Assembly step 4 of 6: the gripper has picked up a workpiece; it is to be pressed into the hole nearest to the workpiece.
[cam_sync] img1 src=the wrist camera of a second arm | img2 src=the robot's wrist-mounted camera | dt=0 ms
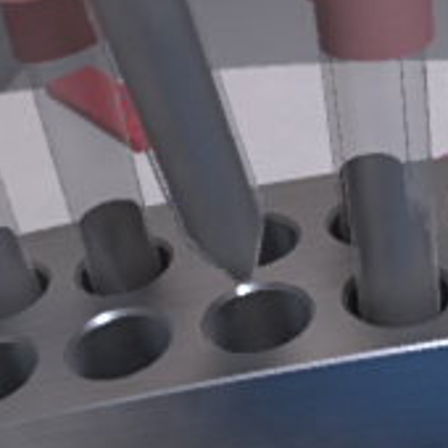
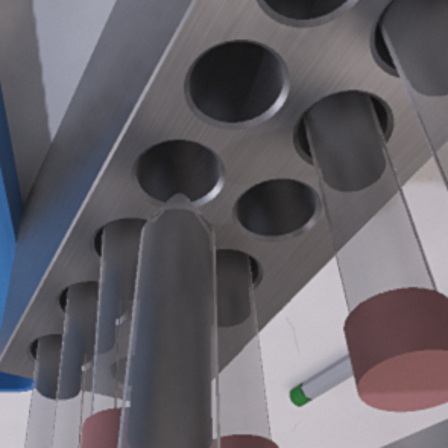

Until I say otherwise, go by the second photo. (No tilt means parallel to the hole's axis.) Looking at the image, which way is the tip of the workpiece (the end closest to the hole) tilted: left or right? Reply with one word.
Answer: right
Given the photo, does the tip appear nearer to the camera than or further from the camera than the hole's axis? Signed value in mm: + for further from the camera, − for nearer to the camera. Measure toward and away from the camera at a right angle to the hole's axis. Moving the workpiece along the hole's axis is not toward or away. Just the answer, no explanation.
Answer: -0.8
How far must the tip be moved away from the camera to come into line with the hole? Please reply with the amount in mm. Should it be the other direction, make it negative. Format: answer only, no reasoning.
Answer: 0.8
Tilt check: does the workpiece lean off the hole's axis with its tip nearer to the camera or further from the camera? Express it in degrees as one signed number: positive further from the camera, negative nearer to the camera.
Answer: 9
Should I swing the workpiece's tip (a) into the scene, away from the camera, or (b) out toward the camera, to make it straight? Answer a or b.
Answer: b
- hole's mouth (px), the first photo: (257, 315)
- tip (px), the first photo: (244, 278)
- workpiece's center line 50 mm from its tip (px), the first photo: (144, 15)
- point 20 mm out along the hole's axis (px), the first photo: (237, 216)
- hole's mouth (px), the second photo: (178, 176)
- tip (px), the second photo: (179, 200)
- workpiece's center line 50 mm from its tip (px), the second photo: (171, 399)
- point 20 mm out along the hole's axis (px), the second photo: (180, 247)
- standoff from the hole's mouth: 8.2 mm
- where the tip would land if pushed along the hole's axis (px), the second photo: (178, 173)
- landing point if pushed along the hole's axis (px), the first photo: (253, 317)
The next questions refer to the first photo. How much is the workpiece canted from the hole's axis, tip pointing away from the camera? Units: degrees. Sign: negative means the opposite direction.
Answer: 6
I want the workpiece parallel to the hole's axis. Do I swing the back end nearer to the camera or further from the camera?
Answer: further
